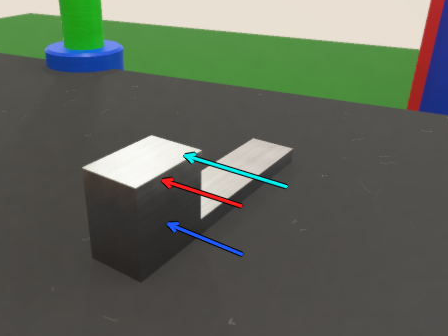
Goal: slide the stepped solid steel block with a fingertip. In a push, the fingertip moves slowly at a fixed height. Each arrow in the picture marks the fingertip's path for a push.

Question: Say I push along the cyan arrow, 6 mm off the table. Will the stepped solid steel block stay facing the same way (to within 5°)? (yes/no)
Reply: no
